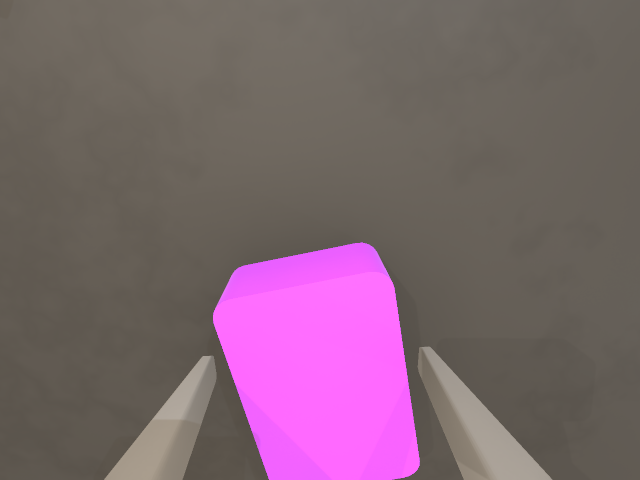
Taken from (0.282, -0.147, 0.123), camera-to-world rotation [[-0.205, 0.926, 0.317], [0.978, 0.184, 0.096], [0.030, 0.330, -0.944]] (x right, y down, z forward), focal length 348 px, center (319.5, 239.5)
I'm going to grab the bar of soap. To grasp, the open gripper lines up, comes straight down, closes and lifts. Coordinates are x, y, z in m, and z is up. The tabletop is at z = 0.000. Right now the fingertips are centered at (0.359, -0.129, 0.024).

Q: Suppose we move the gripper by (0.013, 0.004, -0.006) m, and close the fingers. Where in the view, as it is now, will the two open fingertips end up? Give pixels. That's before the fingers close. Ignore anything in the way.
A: (226, 386) and (413, 378)

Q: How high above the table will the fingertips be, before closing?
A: 0.018 m

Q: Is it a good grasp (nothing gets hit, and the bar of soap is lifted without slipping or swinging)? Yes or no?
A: Yes

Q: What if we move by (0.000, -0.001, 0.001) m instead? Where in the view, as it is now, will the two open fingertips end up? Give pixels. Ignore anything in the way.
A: (212, 367) and (416, 358)

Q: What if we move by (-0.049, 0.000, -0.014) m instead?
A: (241, 220) and (448, 213)

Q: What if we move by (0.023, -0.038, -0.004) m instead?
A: (106, 395) and (299, 386)

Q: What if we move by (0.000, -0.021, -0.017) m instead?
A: (171, 328) and (354, 321)

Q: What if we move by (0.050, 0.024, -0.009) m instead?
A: (265, 456) and (431, 448)
